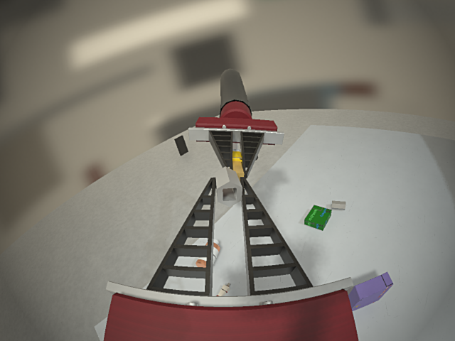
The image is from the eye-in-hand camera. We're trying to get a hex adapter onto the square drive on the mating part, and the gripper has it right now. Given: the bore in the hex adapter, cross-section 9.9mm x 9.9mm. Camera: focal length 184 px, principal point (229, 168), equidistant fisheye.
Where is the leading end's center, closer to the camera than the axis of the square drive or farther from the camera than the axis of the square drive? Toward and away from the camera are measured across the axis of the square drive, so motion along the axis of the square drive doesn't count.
closer
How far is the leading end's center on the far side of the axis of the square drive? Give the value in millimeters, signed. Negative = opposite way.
-1.8
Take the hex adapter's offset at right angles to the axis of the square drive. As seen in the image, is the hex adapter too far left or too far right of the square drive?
Too far left
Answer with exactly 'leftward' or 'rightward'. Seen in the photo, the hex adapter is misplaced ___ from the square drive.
leftward
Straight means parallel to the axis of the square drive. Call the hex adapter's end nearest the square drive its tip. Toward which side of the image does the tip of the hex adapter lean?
Left
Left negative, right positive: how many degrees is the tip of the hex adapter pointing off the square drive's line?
-5°
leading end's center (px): (225, 177)
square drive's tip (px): (238, 177)
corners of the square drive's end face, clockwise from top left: (233, 172), (244, 173), (243, 183), (232, 182)
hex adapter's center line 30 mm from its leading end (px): (229, 192)
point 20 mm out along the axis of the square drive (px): (239, 187)
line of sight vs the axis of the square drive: 22 degrees
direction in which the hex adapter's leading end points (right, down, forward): [-0.11, -0.32, 0.94]
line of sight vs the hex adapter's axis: 22 degrees
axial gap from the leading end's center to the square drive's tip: 1.0 mm
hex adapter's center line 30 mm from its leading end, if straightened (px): (225, 192)
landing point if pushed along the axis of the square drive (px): (225, 177)
